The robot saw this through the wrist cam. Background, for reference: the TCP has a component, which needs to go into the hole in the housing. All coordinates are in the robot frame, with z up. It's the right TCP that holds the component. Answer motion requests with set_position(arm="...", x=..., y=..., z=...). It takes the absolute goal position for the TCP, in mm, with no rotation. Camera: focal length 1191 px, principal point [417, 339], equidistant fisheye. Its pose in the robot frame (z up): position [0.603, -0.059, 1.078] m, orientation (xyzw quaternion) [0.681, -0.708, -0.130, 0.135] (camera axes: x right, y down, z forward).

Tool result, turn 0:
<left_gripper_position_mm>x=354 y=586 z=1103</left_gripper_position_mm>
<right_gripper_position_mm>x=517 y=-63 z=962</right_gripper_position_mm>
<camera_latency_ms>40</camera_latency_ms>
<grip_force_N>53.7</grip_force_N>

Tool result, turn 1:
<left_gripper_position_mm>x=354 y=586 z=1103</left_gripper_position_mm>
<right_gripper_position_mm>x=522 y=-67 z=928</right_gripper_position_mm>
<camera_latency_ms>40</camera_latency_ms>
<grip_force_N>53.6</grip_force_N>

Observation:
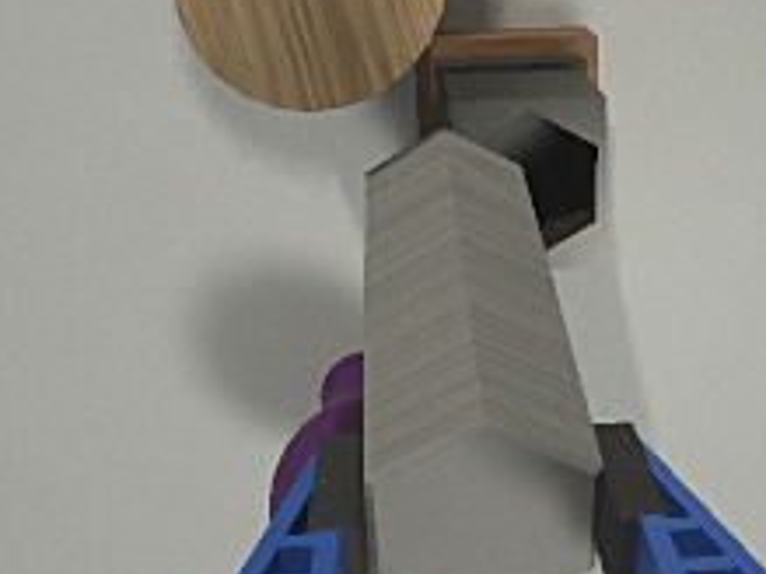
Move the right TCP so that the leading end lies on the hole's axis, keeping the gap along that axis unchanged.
set_position(arm="right", x=515, y=-89, z=928)
